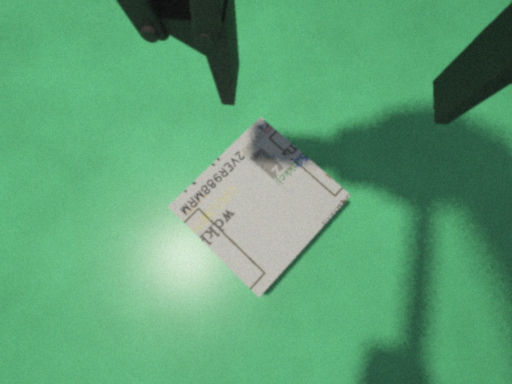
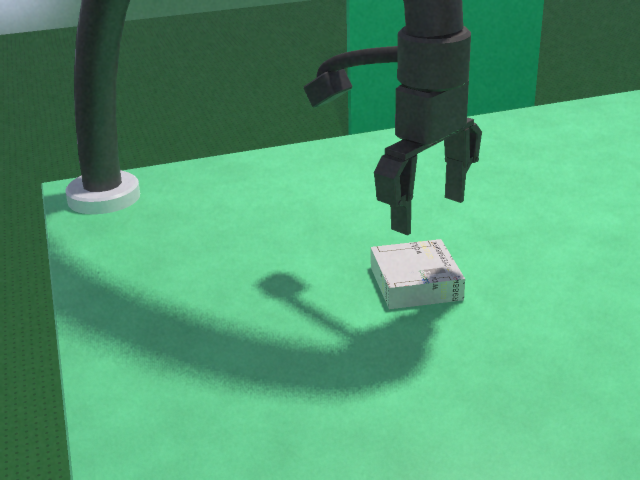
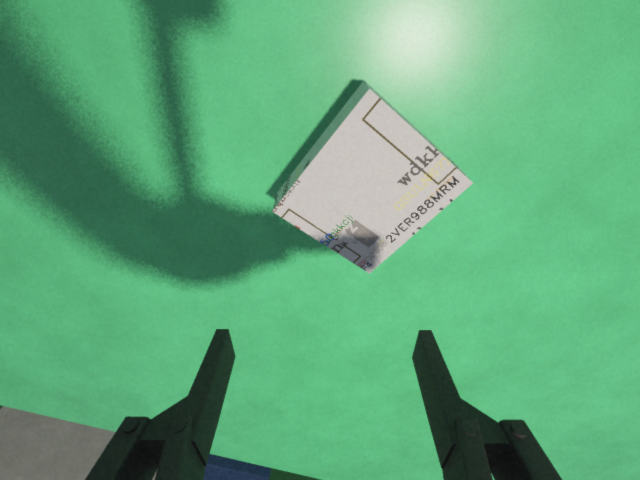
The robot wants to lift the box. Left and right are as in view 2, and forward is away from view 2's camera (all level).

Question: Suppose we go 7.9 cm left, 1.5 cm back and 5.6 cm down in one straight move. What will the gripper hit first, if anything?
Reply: Nothing
